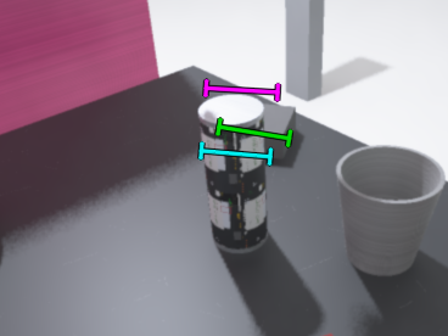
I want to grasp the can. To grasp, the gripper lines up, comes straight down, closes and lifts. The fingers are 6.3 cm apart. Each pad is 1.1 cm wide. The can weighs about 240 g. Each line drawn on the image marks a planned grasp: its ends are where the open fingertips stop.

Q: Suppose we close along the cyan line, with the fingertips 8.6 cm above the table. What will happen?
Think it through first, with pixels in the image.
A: Open fingertips: [201, 150] and [270, 156]
Way in: clear.
The fingers overlap it by 4.8 cm from their tips.
Width at the pads: 5.1 cm
Once gripped, the pads press on it about 10° from head-on.
Weight: about 240 g
Center of mass: [235, 177], 1.0 cm horizontally from the middle of where it's gripped
The pads can hold that.
Answer: It's held firmly, and lifts cleanly.
